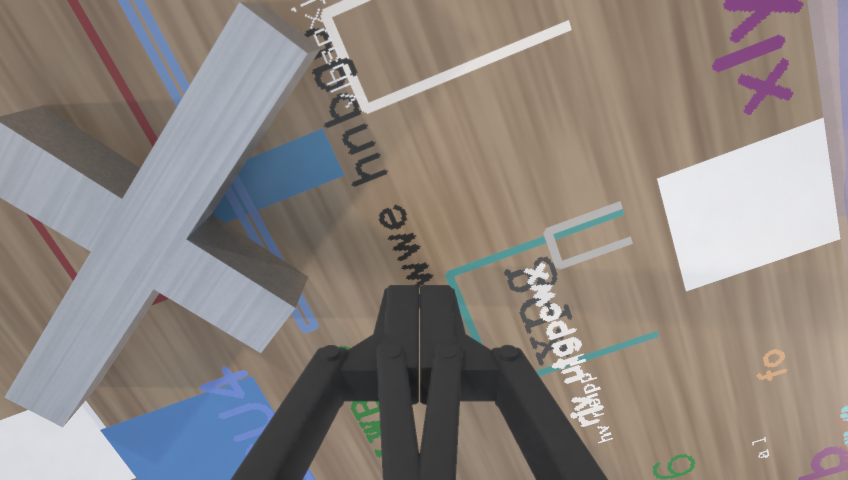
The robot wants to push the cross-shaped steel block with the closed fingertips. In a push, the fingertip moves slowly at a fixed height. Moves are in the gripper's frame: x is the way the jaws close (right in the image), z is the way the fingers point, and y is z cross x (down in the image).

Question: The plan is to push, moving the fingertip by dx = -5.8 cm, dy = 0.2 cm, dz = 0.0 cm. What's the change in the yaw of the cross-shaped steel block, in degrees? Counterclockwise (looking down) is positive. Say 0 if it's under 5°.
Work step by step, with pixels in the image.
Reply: The push goes from (419, 302) to (224, 308).
In the image, it goes mostly left.
The center of mass is at (154, 231).
The push's line passes below the center of mass.
Pushing left, below the center of mass, turns it clockwise.
Answer: -24

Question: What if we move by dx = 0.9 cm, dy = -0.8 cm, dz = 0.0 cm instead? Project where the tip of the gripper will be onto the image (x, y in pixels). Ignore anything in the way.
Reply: (449, 279)
